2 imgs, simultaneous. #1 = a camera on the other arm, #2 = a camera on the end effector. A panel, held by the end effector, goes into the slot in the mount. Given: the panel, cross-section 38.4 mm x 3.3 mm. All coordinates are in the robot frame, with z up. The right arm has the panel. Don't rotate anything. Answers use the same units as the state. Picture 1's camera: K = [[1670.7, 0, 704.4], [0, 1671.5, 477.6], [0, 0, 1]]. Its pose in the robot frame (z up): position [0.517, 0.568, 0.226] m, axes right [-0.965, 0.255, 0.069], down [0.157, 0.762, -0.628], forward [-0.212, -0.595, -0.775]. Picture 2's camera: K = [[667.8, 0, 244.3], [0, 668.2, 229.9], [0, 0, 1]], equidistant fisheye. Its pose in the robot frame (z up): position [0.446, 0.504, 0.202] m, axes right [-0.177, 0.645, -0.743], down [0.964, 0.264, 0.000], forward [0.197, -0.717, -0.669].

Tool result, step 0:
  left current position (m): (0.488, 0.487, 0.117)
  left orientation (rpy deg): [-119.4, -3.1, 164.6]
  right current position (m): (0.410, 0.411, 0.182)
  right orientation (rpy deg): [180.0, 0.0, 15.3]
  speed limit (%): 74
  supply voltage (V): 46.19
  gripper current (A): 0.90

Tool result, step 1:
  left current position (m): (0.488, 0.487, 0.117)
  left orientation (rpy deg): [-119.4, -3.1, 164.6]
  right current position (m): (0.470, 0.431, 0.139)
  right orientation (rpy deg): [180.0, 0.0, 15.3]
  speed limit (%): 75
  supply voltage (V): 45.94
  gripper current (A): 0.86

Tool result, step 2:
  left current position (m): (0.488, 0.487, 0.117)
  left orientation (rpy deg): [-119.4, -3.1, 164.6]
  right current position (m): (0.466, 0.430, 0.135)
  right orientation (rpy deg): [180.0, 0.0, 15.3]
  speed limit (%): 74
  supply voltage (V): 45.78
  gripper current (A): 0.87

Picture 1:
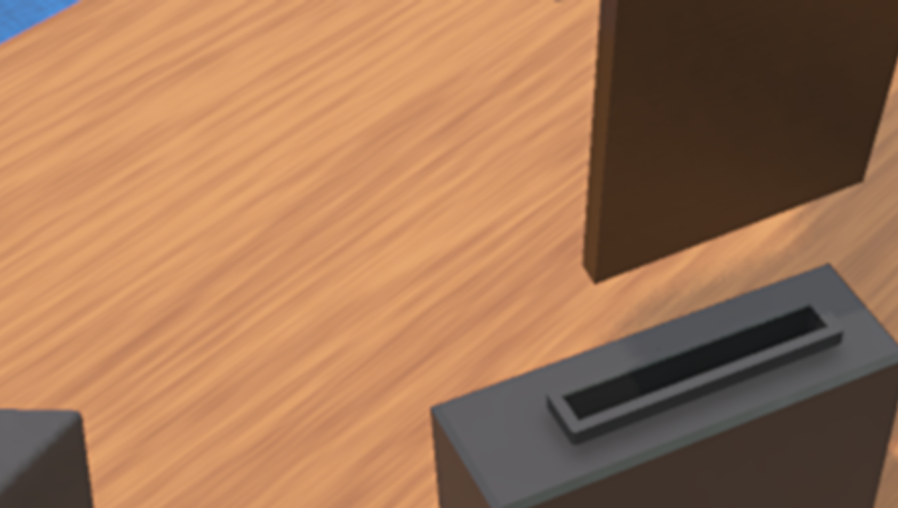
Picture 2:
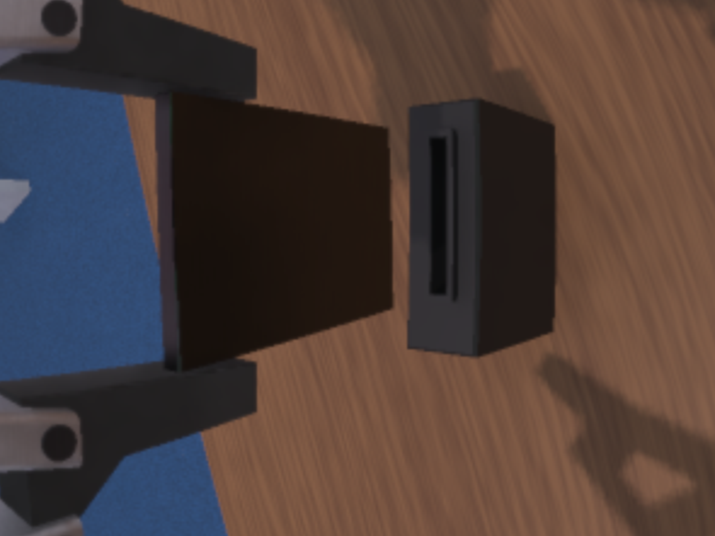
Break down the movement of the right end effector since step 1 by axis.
(-0.004, -0.001, -0.004)
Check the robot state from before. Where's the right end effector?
(0.466, 0.430, 0.135)
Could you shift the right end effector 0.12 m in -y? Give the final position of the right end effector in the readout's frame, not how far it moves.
(0.466, 0.310, 0.135)
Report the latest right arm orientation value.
[180.0, 0.0, 15.3]
